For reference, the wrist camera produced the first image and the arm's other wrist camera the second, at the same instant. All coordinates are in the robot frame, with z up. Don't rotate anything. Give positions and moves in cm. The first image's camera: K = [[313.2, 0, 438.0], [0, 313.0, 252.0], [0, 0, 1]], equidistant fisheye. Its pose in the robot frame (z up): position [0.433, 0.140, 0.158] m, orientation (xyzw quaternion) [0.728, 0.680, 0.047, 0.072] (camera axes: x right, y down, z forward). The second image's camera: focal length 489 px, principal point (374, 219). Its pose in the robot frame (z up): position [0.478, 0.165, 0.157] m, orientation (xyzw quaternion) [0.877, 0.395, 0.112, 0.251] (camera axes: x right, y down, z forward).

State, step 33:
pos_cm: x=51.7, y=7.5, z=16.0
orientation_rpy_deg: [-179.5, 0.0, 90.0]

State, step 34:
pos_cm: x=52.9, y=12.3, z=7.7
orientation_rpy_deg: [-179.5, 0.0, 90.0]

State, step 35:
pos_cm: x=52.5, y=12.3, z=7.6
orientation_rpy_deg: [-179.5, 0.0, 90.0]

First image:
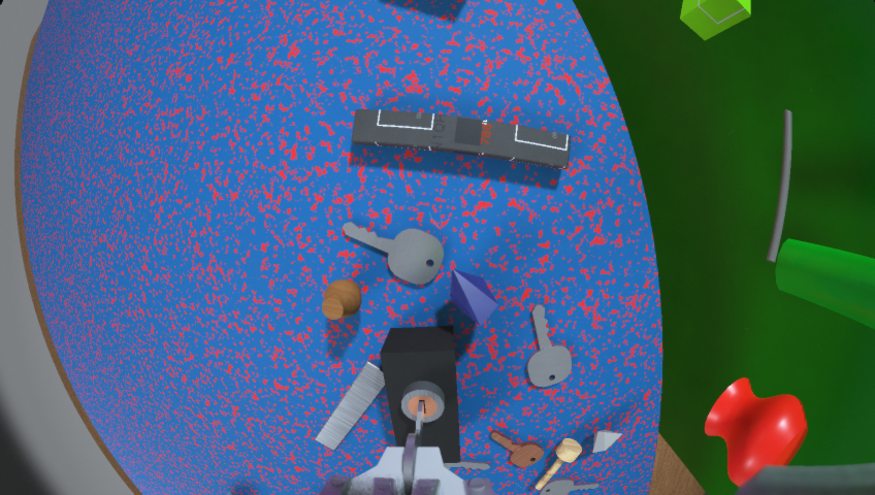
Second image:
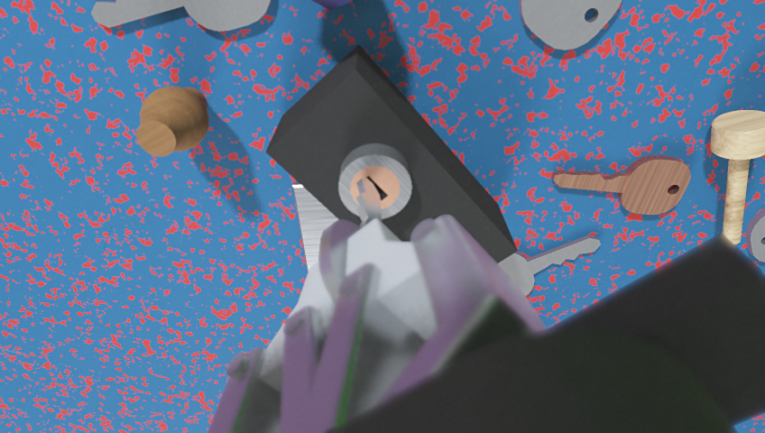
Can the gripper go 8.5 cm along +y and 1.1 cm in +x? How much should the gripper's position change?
x=1.1, y=8.5, z=0.0
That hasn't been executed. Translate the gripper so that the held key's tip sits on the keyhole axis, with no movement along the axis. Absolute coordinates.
x=52.8, y=12.3, z=7.6
